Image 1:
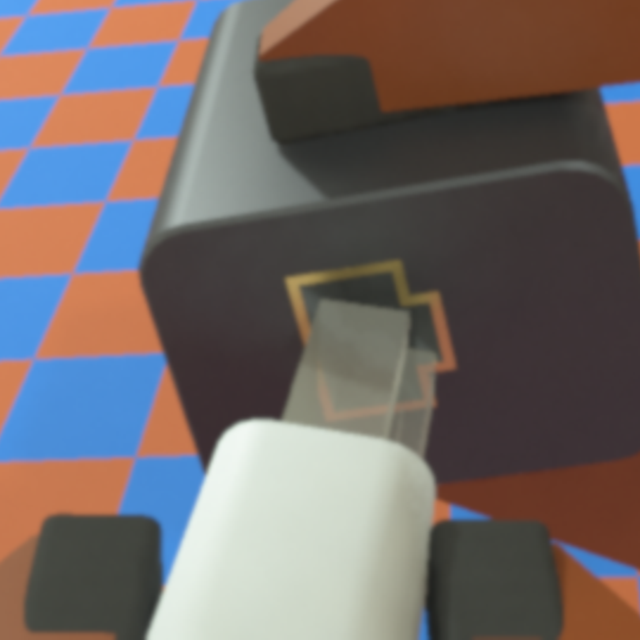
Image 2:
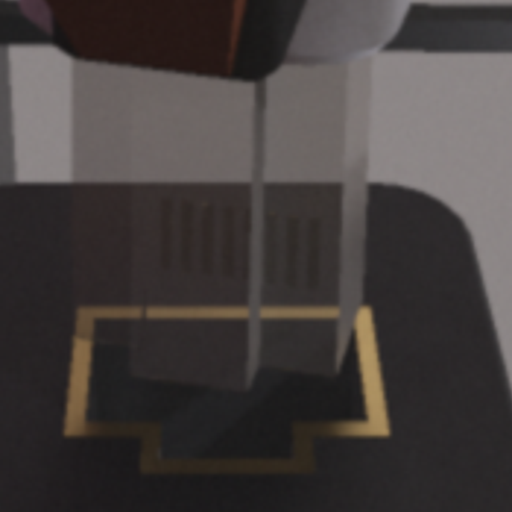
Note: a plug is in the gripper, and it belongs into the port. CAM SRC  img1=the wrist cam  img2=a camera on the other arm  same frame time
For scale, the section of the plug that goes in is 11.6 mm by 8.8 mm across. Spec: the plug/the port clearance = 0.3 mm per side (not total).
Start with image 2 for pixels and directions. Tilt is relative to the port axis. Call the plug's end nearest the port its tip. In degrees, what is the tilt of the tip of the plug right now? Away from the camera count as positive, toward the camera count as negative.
-7.8°
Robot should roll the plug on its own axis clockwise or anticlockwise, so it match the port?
anticlockwise
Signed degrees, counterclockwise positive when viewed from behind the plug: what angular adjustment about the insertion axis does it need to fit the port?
+14.9
